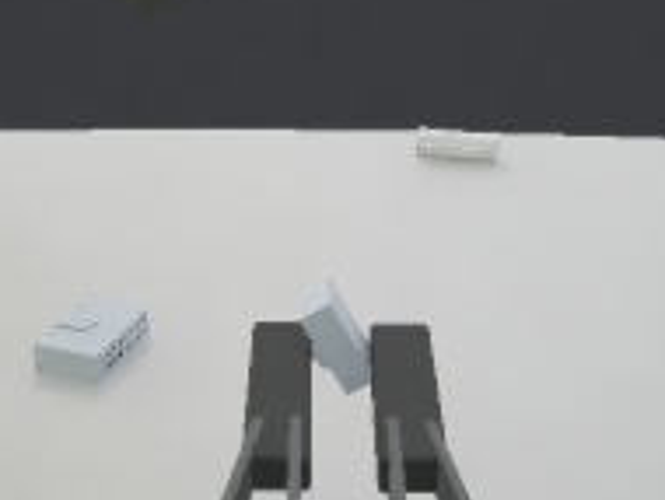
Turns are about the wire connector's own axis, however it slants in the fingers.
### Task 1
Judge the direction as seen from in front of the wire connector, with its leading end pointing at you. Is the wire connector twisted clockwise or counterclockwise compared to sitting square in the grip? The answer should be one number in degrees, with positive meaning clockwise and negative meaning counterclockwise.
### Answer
31
